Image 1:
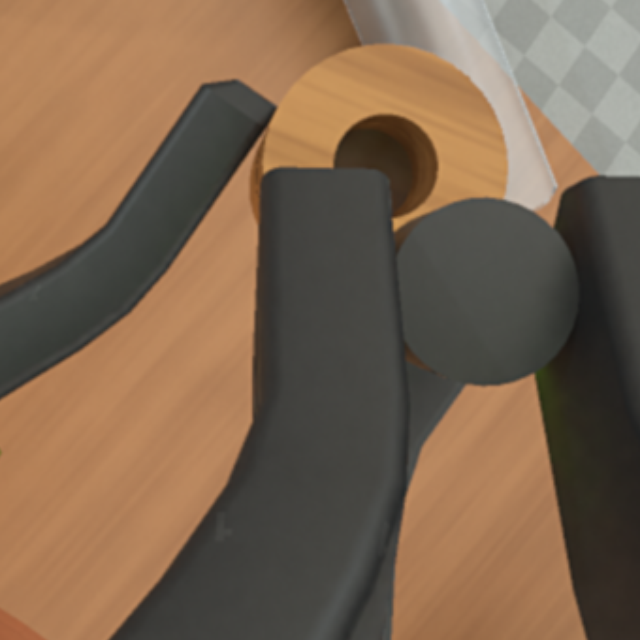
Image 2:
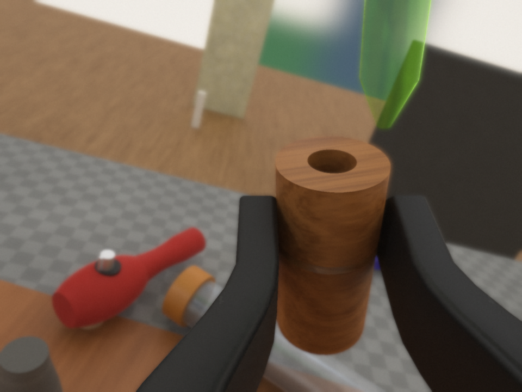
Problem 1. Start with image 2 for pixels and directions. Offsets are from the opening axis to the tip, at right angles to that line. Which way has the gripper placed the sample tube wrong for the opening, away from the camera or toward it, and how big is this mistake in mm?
Toward the camera, 7.0 mm.

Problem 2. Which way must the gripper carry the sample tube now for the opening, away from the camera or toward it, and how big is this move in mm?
Away from the camera, 7.0 mm.

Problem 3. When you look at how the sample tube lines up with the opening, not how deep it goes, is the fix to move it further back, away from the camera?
Yes

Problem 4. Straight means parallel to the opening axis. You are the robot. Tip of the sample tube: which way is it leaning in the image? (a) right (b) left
a

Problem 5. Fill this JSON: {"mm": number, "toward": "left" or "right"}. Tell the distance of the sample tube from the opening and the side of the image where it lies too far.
{"mm": 8.0, "toward": "right"}

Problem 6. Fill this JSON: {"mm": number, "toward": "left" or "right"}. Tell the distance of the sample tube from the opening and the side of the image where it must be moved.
{"mm": 8.0, "toward": "left"}
